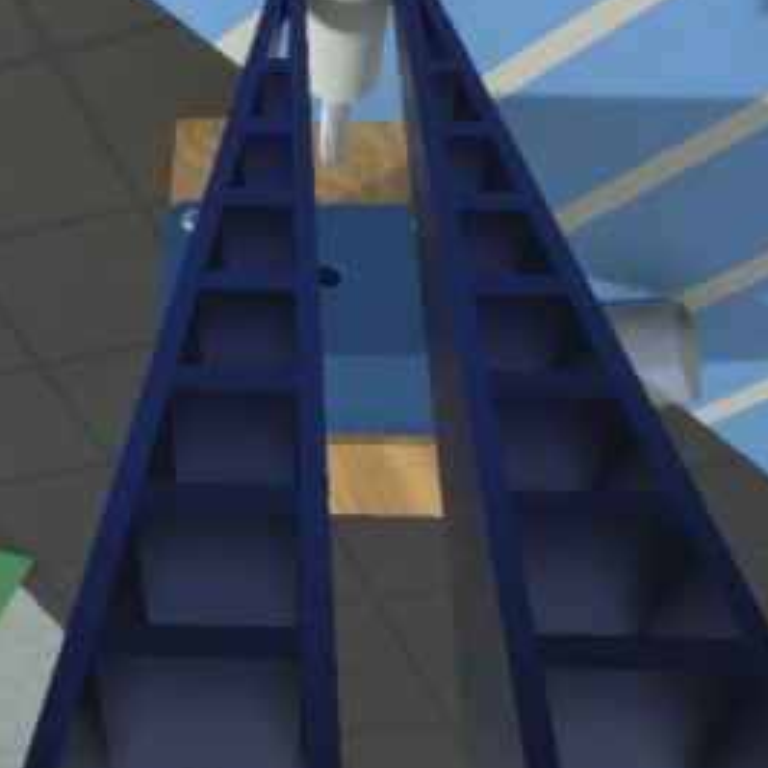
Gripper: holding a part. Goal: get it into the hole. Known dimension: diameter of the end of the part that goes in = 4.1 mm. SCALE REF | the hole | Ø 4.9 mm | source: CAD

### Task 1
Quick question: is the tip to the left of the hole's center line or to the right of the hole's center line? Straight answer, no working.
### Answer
Left
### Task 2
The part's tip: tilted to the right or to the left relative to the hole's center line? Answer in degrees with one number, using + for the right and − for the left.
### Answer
-1.2
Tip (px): [329, 166]
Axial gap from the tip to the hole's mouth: 26 mm
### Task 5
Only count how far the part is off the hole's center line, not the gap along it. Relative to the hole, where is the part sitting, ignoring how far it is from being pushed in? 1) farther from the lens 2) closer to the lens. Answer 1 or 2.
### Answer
1
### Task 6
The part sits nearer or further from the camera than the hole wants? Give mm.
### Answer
Further, 2 mm.
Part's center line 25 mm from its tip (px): [336, 99]
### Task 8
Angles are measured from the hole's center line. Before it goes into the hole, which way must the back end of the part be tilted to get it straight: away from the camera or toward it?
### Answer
The back end must be tilted 18.6° away from the camera.
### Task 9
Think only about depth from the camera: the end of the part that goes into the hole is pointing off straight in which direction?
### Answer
Away from the camera
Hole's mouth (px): [328, 274]
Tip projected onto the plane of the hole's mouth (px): [324, 264]
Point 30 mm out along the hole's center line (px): [335, 161]
